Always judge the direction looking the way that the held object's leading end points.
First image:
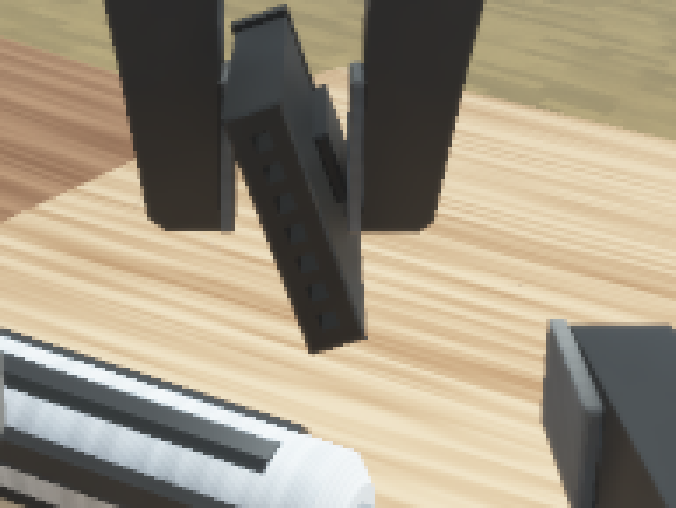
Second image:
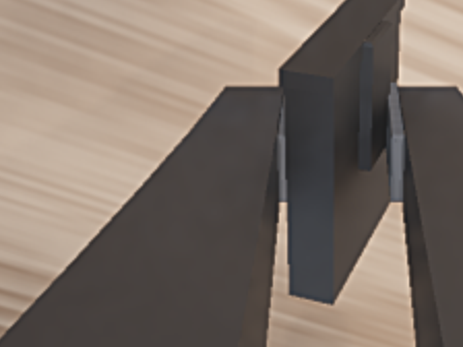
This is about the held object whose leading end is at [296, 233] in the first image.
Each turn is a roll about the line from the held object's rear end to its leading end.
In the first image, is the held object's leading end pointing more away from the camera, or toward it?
toward
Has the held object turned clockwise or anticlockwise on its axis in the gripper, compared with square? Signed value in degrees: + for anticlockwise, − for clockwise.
-20
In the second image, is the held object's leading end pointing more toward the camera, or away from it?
away
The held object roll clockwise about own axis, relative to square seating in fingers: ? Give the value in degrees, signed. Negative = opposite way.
20
